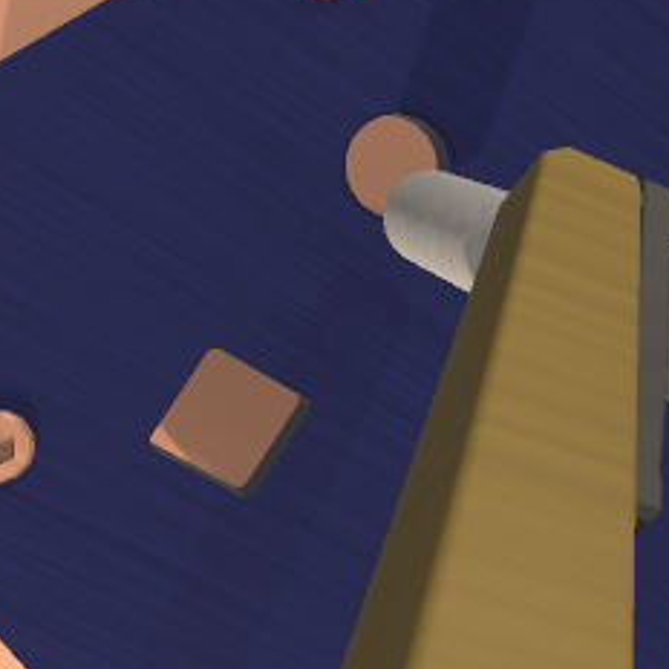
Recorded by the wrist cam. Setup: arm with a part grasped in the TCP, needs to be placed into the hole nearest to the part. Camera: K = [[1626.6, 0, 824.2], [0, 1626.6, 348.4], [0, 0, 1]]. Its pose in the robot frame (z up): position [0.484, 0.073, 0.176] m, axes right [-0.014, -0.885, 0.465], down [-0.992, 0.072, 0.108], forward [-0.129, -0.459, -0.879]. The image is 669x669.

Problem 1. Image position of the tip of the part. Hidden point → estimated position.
(432, 218)

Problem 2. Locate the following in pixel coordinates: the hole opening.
(400, 167)

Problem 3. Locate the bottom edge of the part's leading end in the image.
(432, 265)

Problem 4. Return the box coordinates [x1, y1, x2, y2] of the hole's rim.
[347, 114, 451, 219]

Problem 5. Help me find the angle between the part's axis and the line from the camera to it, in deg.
15.3

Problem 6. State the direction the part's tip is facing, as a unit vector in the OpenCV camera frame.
[-0.46, -0.18, 0.87]

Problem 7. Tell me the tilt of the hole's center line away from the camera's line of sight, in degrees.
13.2

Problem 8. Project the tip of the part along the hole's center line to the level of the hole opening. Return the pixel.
(412, 215)

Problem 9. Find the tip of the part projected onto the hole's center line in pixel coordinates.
(419, 167)

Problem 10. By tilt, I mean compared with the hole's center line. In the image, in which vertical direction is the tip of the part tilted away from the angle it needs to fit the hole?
Up

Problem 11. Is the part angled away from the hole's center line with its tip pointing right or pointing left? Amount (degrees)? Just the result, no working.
0.2 degrees right

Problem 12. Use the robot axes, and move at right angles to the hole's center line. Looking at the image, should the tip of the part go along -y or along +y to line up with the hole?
+y

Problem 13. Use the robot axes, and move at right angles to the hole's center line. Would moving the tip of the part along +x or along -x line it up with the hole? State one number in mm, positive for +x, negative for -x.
4.1

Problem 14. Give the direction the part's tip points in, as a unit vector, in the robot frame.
[0.07, 0.00, -1.00]

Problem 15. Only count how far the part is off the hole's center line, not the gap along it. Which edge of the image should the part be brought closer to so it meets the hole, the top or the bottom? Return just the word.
top

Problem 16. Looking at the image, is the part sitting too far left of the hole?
No

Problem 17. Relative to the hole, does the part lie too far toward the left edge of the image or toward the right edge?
It lies too far toward the right edge.

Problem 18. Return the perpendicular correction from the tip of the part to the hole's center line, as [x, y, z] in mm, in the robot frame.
[4.1, 0.9, 0.0]
